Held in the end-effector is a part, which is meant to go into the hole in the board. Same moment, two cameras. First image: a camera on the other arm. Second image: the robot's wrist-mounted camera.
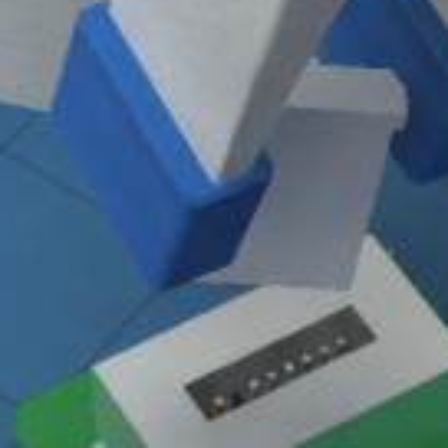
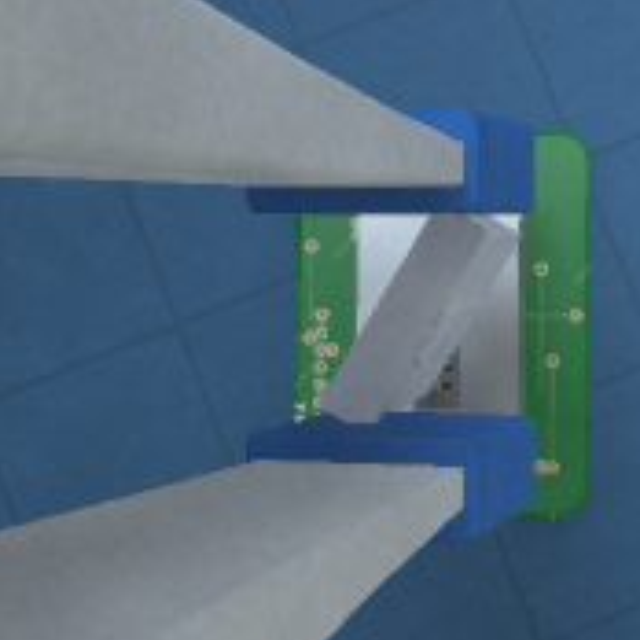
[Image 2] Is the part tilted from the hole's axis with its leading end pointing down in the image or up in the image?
Up

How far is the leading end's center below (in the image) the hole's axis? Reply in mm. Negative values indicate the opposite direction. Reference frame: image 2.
-1.8

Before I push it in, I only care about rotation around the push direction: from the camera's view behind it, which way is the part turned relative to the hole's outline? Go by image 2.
Clockwise

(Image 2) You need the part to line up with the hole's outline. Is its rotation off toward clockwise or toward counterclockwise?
It's off toward clockwise.

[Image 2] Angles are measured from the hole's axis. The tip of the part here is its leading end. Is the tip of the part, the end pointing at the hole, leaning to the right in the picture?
Yes

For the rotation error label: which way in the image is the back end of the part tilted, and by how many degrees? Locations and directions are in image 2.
Left, 3.3°

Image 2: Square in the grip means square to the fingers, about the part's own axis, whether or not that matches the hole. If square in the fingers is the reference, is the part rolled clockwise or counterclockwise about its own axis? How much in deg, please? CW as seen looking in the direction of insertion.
Clockwise, 30.9 deg
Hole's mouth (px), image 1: (280, 362)
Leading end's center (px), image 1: (248, 267)
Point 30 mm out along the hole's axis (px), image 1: (290, 171)
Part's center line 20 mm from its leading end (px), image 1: (276, 134)
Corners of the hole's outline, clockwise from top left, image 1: (182, 386), (351, 304), (378, 339), (208, 422)
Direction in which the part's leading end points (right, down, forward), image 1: [-0.07, 0.57, 0.82]
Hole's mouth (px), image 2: (438, 323)
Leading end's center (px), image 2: (457, 302)
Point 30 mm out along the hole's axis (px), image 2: (395, 315)
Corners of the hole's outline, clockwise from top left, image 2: (417, 235), (461, 235), (459, 411), (414, 411)
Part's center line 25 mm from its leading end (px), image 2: (406, 317)
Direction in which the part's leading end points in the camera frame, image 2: [0.04, 0.00, 1.00]
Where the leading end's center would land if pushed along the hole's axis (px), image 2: (470, 307)
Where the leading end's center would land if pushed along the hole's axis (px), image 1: (246, 344)
